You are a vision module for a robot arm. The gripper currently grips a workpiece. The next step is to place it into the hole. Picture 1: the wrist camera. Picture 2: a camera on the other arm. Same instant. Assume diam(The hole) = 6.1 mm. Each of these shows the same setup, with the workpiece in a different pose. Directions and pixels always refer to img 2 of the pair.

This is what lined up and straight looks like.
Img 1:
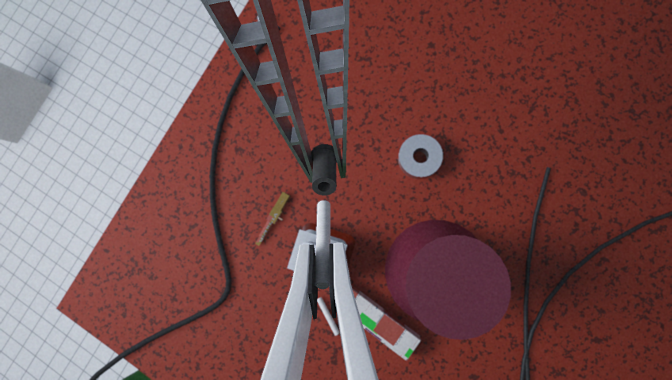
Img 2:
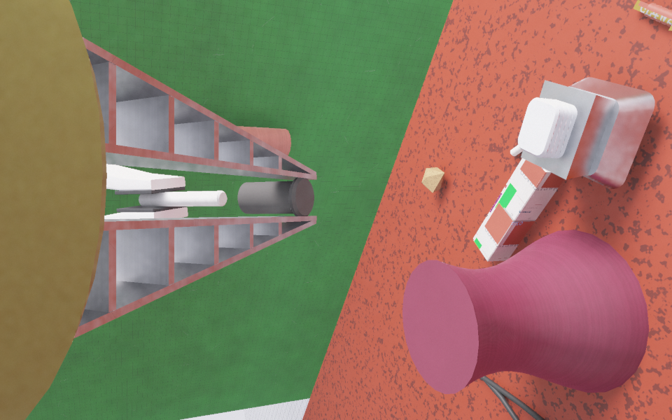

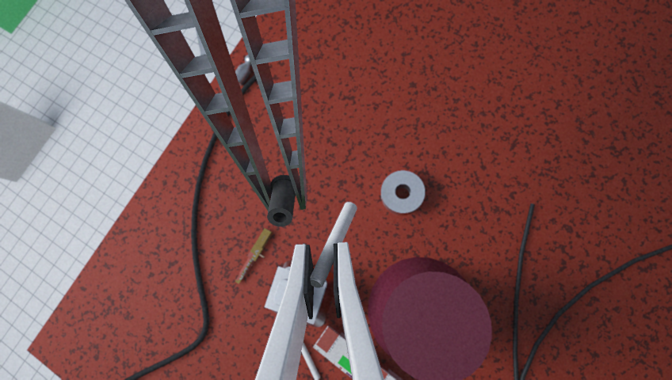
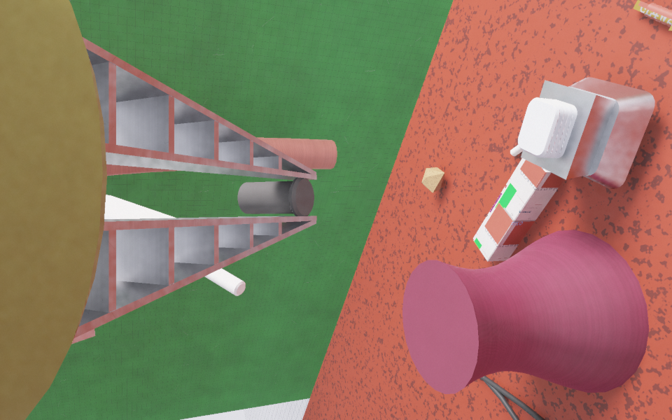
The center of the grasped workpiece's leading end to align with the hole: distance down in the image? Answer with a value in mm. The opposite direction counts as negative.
-32.9
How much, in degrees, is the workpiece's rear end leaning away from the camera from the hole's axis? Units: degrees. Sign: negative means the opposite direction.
1
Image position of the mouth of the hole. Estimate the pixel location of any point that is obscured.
(247, 198)
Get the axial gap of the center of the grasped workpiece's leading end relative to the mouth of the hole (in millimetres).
1.4

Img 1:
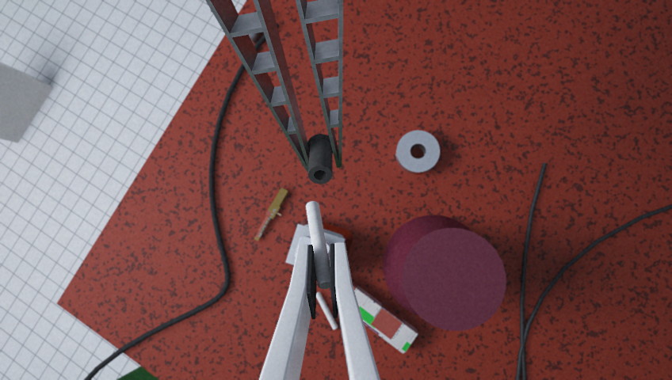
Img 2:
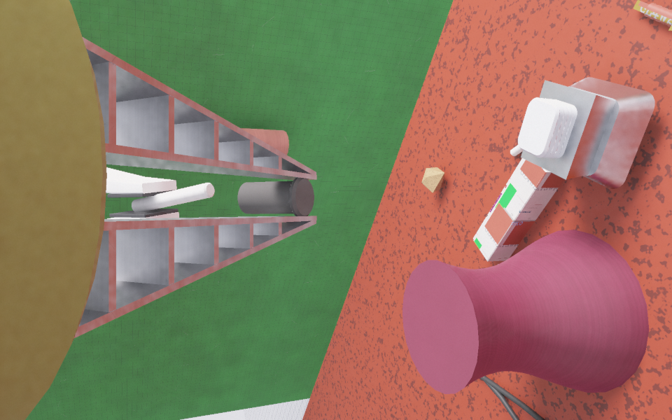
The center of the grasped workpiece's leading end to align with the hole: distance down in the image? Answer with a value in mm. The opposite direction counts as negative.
3.4
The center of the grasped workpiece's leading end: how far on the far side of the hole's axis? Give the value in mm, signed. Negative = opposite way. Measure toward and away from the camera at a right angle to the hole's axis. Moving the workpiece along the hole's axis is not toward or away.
1.1
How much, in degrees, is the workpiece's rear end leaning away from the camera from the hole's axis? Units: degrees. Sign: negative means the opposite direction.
1
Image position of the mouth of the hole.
(247, 198)
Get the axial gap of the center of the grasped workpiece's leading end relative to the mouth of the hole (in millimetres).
18.1

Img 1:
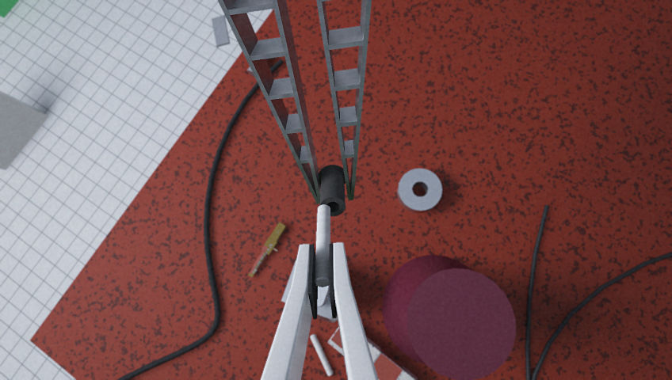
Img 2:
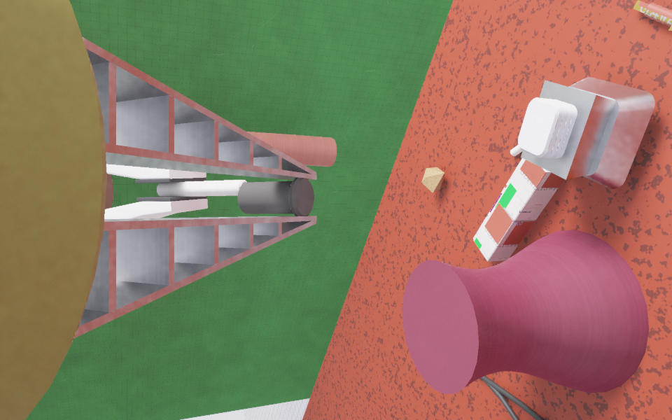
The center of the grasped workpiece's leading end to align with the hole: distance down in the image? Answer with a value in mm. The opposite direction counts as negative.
3.8
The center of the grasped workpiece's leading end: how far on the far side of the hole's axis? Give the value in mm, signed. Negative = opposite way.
-0.2
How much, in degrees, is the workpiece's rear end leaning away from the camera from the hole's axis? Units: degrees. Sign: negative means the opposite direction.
0
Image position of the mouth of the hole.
(247, 198)
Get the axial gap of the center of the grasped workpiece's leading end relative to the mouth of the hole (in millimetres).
0.8

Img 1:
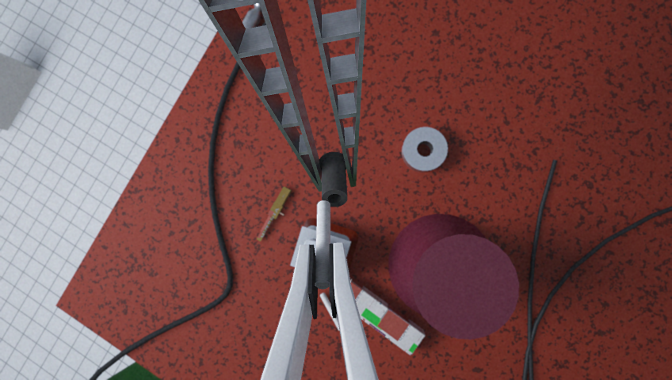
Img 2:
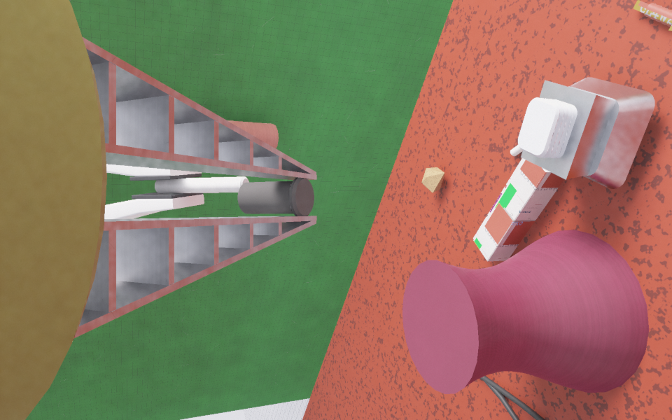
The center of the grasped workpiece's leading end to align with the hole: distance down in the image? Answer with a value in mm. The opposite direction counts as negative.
5.0
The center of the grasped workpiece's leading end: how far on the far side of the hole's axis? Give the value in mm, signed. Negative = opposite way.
1.2
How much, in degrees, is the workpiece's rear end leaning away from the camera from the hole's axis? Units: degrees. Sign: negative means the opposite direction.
-3
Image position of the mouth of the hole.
(247, 198)
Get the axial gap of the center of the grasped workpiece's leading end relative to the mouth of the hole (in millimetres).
1.4

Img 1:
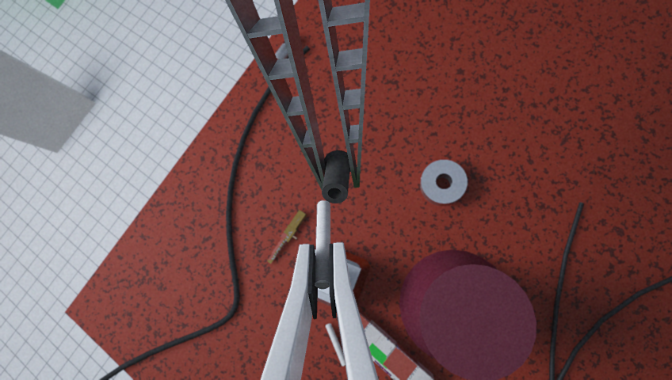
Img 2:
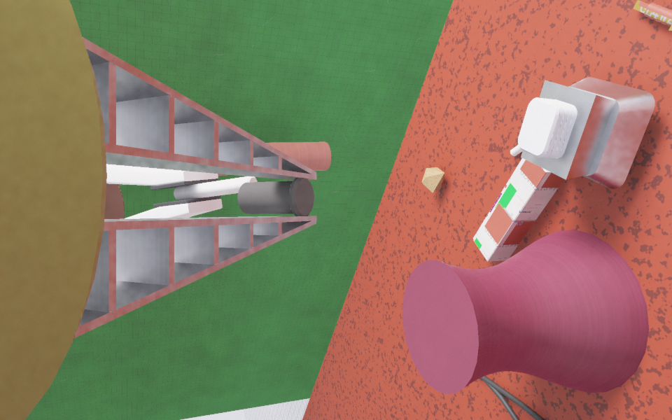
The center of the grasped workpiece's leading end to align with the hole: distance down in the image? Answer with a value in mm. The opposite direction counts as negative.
5.4
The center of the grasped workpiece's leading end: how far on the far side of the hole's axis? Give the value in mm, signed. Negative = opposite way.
5.1
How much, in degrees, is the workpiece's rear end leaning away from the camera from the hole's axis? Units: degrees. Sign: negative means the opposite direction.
5
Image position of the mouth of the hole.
(247, 198)
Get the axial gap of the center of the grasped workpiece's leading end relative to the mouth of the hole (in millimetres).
0.8
